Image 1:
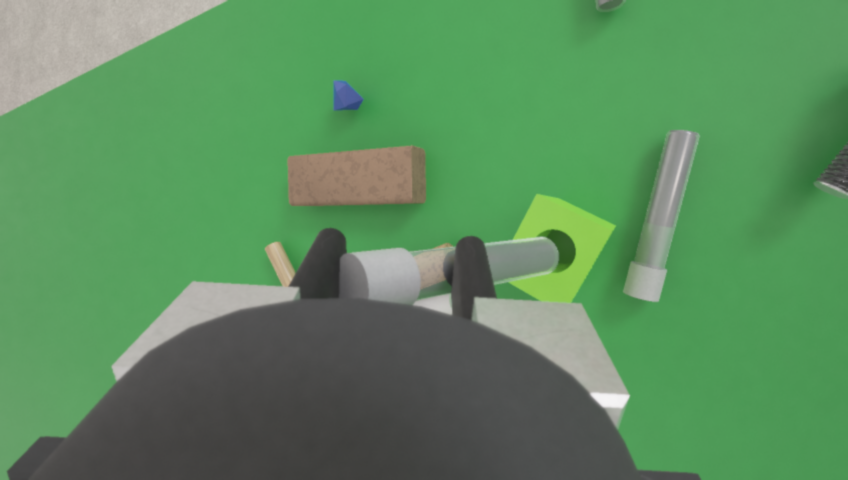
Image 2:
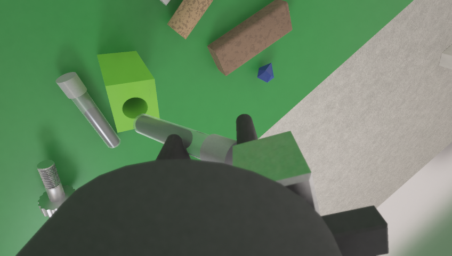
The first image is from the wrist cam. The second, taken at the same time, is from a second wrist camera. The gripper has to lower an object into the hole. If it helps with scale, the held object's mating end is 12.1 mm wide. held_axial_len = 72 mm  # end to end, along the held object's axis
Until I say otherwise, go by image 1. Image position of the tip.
[544, 255]
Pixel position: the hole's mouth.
[552, 251]
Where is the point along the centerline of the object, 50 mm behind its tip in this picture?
[425, 273]
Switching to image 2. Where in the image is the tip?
[141, 123]
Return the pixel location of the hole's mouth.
[135, 108]
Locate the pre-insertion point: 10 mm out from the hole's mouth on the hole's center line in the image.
[138, 115]
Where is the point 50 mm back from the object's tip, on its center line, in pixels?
[199, 144]
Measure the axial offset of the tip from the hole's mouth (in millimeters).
19 mm
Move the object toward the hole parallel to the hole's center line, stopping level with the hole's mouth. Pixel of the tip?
[135, 108]
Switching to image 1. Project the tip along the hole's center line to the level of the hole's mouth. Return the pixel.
[552, 250]
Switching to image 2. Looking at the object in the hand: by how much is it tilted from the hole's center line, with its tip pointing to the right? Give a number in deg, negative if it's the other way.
-23.9
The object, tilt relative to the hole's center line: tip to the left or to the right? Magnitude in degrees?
Left, 23.9°
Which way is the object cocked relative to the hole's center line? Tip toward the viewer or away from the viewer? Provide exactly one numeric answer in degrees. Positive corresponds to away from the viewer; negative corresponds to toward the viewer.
+9.8
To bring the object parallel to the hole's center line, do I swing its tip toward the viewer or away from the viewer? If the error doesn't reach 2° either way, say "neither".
Toward
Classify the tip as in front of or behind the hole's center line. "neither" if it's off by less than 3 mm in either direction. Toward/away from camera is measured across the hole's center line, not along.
neither
